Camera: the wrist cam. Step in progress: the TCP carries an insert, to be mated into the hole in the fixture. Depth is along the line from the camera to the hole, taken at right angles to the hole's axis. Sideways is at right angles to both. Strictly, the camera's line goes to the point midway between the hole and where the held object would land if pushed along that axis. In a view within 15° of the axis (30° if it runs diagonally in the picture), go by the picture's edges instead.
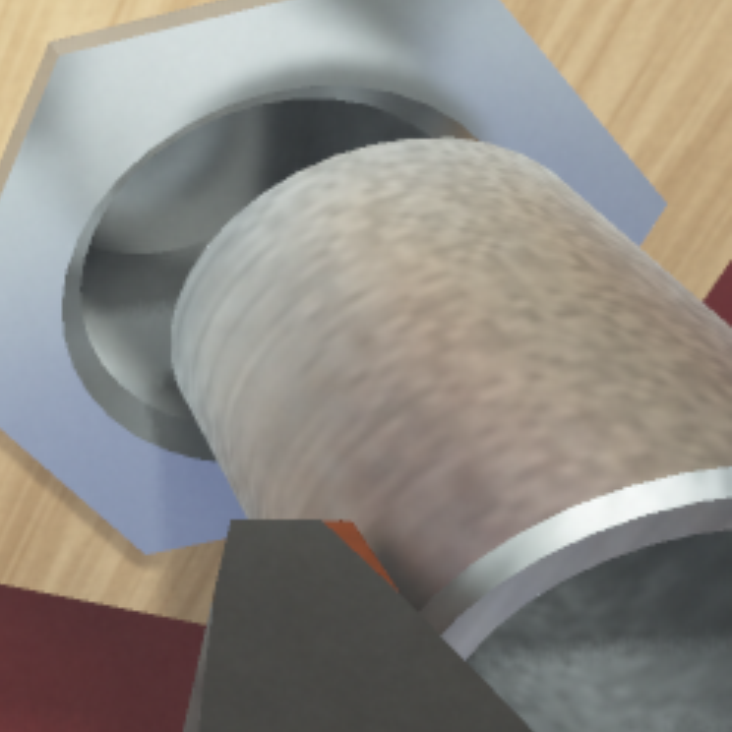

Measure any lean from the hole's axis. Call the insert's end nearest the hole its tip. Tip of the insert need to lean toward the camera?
No

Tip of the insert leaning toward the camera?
Yes

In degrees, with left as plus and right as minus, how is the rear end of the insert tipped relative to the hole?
+2°

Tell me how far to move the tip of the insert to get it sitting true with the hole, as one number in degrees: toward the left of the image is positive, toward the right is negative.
2°

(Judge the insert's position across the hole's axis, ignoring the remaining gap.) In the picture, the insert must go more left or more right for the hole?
More left
